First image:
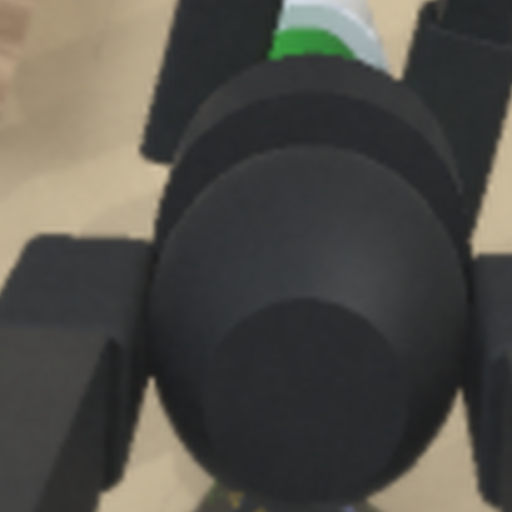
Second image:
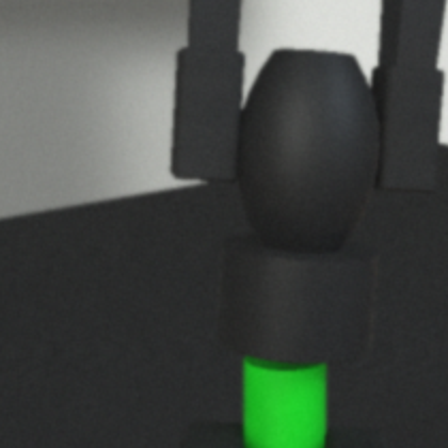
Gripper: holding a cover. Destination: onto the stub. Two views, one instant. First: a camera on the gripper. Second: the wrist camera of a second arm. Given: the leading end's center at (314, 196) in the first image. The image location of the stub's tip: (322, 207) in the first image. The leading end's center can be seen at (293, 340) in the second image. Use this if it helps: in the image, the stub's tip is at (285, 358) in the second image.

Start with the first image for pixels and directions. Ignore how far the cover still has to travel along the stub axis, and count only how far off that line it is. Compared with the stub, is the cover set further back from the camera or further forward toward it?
Further forward

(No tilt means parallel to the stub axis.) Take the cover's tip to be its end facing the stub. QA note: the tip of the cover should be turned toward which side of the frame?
Left

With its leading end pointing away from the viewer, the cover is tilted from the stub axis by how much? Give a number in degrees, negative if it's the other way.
2

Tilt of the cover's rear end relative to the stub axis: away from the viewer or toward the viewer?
Toward
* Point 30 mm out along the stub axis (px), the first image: (340, 333)
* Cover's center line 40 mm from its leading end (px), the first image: (306, 366)
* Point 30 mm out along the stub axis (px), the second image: (287, 175)
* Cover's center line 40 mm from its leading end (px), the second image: (311, 91)
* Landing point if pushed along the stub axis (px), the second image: (293, 361)
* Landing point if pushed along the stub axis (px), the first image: (312, 184)

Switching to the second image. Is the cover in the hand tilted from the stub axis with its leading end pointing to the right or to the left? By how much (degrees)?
Left, 3°
